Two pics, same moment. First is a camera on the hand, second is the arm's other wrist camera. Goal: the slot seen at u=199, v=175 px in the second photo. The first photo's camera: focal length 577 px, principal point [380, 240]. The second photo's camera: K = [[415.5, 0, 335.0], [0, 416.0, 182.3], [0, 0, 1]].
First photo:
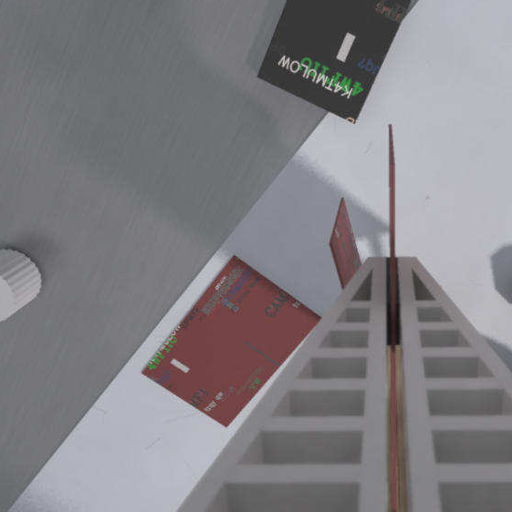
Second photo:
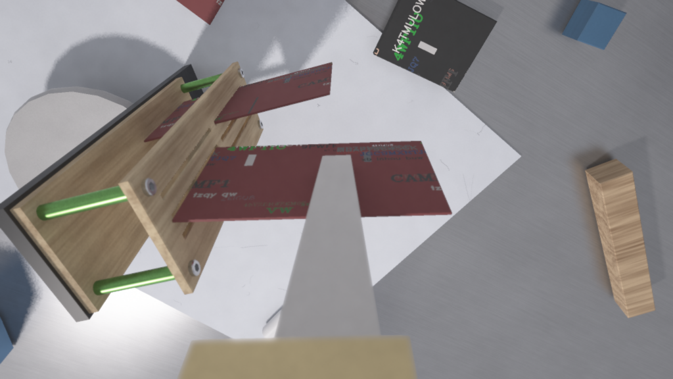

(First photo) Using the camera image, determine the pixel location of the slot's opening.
[393, 444]

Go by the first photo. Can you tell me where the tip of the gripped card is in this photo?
[393, 451]

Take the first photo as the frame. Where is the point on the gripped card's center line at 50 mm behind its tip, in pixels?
[392, 284]

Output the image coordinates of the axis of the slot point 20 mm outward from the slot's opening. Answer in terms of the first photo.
[377, 385]

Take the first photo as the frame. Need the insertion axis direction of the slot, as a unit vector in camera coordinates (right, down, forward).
[0.23, 0.92, 0.32]

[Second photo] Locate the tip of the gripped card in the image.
[197, 179]

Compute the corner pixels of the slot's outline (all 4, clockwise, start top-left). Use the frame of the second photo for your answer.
[217, 144], [218, 147], [175, 217], [173, 213]

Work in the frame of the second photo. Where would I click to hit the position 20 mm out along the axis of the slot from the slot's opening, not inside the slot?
[249, 163]

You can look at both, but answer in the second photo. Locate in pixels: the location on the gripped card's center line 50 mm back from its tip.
[334, 174]

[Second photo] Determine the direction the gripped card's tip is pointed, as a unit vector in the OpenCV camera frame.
[-1.00, 0.03, 0.02]

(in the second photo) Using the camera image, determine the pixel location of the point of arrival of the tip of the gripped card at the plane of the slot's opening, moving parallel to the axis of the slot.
[196, 179]

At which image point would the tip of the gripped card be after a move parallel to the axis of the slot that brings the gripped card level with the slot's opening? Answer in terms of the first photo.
[393, 452]

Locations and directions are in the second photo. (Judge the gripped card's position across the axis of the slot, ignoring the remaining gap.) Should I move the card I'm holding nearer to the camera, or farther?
I should move it farther.

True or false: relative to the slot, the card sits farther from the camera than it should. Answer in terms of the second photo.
False

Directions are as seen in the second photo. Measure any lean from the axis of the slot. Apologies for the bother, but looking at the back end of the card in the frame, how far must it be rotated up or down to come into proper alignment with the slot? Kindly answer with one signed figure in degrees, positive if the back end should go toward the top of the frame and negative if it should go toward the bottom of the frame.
+12°

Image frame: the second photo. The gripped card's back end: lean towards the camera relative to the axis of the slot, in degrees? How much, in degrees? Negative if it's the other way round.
-5

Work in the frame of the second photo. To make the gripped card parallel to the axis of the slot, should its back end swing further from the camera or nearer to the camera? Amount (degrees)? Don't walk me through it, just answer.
Nearer, 5°

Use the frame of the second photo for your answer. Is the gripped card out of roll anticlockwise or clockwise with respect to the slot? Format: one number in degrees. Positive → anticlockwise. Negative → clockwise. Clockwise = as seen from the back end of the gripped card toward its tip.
0

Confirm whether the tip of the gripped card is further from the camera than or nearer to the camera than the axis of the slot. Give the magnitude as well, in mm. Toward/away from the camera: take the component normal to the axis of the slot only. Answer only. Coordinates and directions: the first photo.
Nearer, 3.1 mm

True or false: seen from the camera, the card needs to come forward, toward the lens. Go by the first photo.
False
